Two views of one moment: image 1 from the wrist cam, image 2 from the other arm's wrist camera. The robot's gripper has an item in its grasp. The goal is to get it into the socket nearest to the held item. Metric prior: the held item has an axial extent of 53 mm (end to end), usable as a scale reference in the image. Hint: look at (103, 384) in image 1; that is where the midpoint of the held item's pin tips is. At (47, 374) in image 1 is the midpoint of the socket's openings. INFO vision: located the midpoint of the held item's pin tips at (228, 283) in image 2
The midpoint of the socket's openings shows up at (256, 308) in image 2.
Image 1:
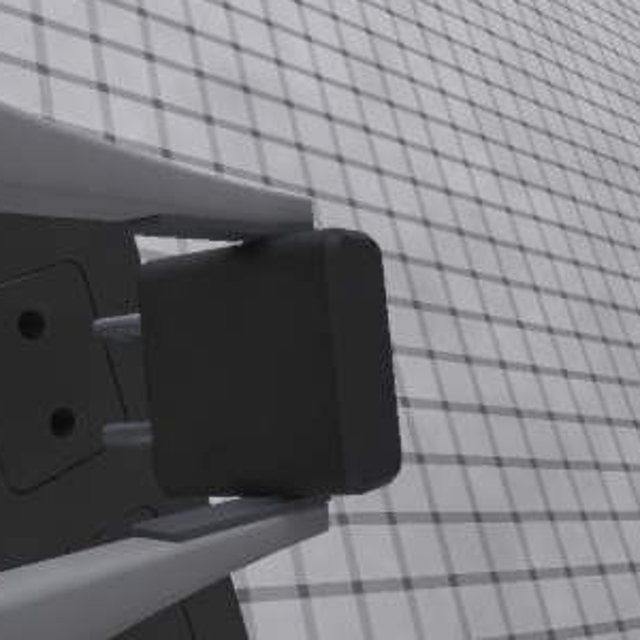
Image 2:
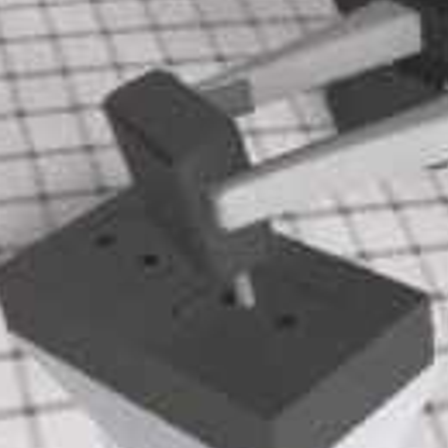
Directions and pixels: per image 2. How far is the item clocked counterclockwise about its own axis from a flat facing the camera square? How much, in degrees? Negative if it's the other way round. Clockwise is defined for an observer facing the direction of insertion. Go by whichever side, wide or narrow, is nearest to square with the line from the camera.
17
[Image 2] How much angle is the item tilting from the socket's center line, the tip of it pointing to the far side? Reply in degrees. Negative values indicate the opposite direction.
7
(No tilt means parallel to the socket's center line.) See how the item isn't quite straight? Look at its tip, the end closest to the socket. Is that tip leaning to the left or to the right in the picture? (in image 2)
Right
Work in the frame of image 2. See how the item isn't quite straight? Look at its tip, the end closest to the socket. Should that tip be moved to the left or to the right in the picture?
Left
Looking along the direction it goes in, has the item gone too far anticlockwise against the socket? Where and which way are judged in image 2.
No
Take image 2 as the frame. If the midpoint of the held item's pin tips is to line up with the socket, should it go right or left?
right
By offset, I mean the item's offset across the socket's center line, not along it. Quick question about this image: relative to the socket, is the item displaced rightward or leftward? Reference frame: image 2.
It's displaced leftward.
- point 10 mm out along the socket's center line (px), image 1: (81, 373)
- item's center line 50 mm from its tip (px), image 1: (351, 360)
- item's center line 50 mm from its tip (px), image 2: (169, 121)
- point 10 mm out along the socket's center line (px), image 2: (251, 276)
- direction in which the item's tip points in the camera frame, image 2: [0.36, 0.67, 0.64]
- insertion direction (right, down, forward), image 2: [0.23, 0.78, 0.59]
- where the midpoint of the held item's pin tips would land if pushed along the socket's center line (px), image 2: (233, 312)
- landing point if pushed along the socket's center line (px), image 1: (72, 384)
